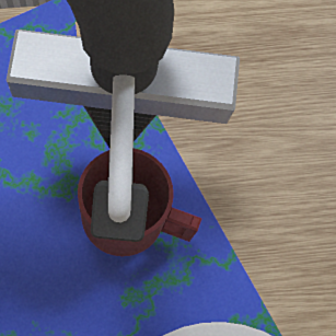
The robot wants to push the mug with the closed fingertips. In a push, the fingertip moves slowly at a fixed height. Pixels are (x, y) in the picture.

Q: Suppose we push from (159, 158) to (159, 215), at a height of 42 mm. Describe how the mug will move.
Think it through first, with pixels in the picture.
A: In the picture, it goes mostly down.
The center of mass is at (129, 209).
The push's line passes right of the center of mass.
Pushing down, right of the center of mass, turns it clockwise.
Answer: It slides, and turns clockwise by about 30° (seen from above).
